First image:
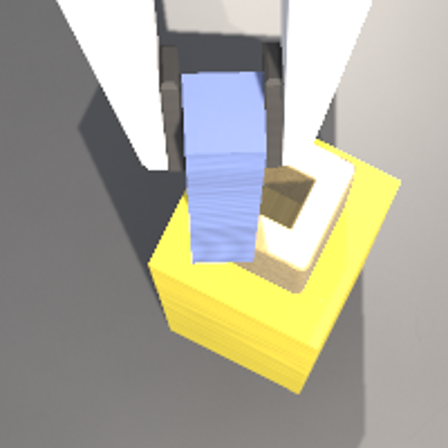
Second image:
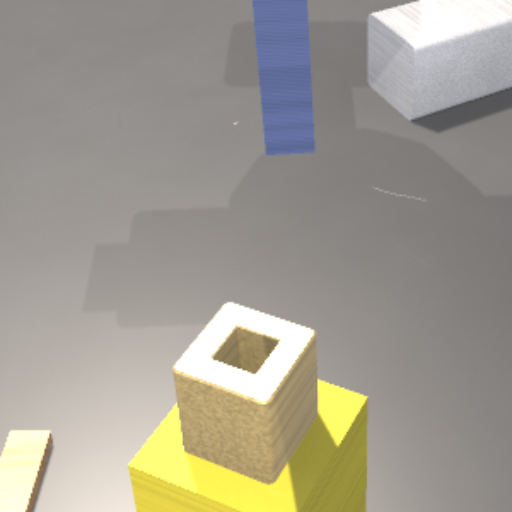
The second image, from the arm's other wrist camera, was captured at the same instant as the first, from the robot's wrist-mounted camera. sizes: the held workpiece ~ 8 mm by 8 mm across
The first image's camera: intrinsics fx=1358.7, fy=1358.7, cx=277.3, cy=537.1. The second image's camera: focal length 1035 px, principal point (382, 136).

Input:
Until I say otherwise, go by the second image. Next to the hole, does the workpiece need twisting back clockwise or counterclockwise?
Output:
clockwise
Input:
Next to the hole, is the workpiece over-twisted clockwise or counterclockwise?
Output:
counterclockwise
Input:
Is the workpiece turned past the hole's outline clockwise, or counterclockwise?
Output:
counterclockwise
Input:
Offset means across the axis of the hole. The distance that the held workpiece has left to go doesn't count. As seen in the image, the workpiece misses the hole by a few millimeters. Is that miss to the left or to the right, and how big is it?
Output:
To the right, 9.5 mm
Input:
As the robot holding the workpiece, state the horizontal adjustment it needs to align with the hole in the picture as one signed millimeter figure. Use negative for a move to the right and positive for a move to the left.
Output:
+9.5 mm
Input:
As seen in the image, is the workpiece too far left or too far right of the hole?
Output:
Too far right
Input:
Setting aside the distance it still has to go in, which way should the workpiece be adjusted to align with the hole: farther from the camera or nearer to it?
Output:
Nearer
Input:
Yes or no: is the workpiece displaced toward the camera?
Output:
No
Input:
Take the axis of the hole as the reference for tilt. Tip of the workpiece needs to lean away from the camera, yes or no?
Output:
No
